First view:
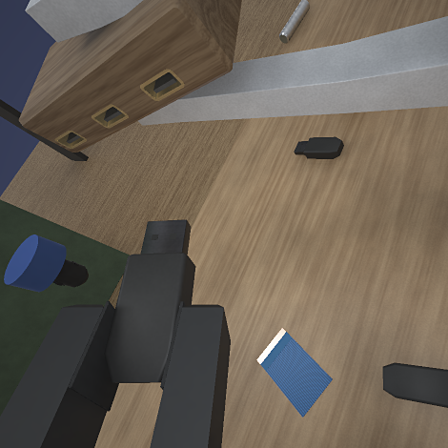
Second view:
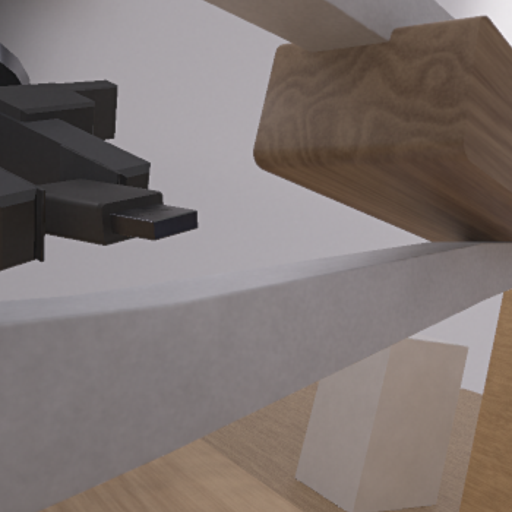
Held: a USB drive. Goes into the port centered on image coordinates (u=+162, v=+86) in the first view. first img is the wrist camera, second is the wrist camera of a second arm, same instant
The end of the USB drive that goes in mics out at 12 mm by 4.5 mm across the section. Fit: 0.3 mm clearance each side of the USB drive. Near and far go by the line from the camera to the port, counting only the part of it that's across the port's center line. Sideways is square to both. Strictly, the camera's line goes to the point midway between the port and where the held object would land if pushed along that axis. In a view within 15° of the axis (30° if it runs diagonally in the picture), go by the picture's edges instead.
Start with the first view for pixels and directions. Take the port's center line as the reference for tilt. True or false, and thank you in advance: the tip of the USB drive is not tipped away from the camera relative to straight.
False
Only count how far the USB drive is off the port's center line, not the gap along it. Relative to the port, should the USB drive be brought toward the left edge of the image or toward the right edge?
It should be brought toward the left edge.
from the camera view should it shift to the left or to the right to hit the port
to the left
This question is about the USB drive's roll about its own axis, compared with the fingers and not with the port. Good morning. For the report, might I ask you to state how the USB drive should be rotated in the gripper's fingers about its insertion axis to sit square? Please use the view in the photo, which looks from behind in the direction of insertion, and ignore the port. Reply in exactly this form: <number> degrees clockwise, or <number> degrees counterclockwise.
4 degrees clockwise
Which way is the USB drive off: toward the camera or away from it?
Away from the camera, 6 mm.
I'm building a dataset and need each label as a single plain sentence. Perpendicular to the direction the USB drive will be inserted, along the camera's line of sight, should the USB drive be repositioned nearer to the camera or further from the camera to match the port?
It should be repositioned nearer to the camera.
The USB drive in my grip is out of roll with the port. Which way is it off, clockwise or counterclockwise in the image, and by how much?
Clockwise, by 27°.
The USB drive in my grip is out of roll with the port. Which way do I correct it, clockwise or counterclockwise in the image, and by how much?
Counterclockwise, by 27°.
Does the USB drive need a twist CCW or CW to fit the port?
It needs a 27° twist CCW.
